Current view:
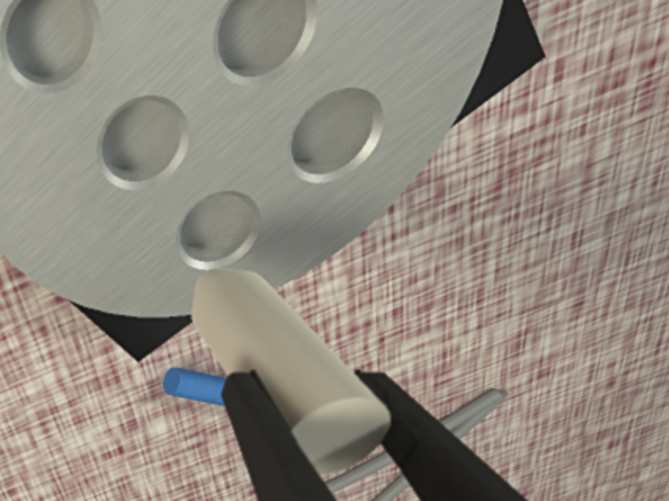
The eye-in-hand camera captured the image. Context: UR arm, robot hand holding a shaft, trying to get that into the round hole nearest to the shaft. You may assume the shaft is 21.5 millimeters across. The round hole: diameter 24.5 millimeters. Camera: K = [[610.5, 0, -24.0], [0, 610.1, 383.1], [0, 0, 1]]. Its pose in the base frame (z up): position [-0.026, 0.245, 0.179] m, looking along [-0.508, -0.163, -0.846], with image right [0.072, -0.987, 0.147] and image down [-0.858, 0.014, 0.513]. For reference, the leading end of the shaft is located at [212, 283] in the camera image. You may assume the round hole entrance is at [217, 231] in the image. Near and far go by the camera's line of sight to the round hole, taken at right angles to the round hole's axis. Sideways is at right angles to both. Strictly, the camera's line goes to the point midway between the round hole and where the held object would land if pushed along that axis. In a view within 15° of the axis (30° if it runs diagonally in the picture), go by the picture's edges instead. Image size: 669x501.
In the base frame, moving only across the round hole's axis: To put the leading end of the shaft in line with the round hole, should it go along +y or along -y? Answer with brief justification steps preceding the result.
Move right ≈ 10.2 mm, along [0.73, -0.66, 0.16]
Move farther from the camera ≈ 10.1 mm, along [-0.67, -0.74, -0.01]
y: 10.2 × -0.66 + 10.1 × -0.74 = -14.2 mm
Answer: -y

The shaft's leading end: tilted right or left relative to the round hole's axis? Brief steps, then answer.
Leading end at [212, 283]
50 mm back along its center line: [296, 388]
If it were straight, that would be at [287, 390]
The difference has a component of 7.8 px right
At about 4.77 px/mm, that's 7.8 / 4.77 = 1.6 mm
Its rear end leans asin(1.6 / 50) = 2° that way, so its leading end points left
Answer: left

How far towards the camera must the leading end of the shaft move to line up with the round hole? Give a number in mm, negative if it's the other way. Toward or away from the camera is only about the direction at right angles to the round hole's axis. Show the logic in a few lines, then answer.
Leading end at [212, 283], round hole at [217, 231]
Gap along the axis ≈ 36.2 mm
Pushed straight in, it lands at [176, 231]
Its miss has a component of 25.2 px closer to the camera
Scale that way ≈ 2.5 px/mm
Offset = 25.2 / 2.5 = 10.1 mm
Answer: -10.1

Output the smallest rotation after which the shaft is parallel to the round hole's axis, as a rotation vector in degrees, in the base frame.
[-2, -1, 0]

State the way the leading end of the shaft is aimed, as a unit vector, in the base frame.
[0.11, -0.06, -0.99]
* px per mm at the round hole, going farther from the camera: 2.5
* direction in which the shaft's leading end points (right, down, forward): [-0.07, -0.61, 0.79]
